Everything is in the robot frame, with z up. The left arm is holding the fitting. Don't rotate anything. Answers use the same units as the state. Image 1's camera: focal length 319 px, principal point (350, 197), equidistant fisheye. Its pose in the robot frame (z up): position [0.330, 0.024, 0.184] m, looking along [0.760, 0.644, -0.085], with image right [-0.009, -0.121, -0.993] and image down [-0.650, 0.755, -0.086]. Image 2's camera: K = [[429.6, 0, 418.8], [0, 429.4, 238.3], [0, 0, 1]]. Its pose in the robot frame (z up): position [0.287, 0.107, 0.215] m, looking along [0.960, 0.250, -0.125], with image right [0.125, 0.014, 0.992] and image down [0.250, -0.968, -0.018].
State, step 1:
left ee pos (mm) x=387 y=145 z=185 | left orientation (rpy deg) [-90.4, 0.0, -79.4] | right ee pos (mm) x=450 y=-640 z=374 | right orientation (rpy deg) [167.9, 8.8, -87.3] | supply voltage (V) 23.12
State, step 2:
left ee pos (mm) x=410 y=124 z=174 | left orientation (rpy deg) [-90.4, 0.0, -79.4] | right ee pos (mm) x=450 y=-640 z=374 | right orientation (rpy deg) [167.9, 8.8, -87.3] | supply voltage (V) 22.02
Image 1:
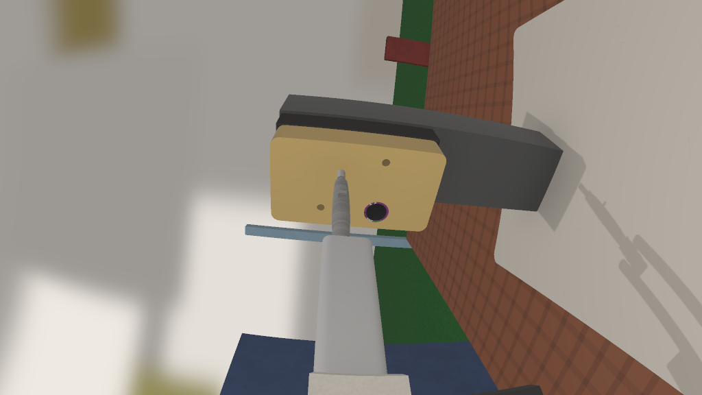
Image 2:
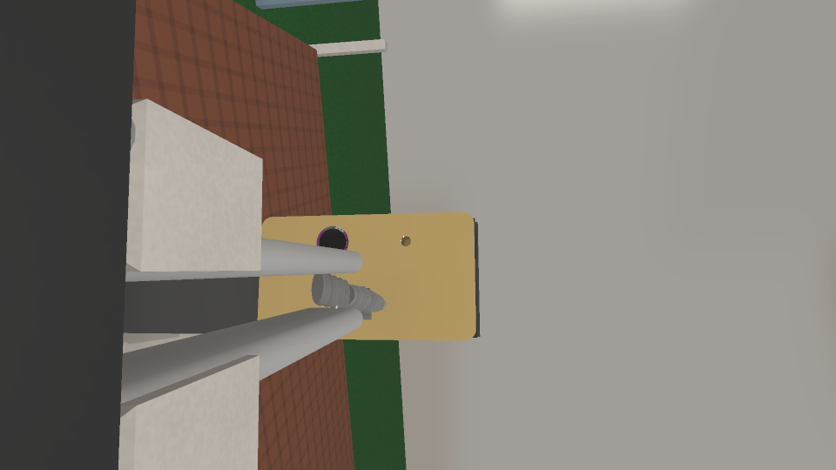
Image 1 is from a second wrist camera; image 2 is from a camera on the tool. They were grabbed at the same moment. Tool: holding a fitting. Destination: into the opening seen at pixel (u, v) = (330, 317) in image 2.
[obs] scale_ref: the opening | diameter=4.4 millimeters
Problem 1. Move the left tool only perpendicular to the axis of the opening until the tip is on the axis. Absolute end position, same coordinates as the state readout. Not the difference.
x=411 y=118 z=150
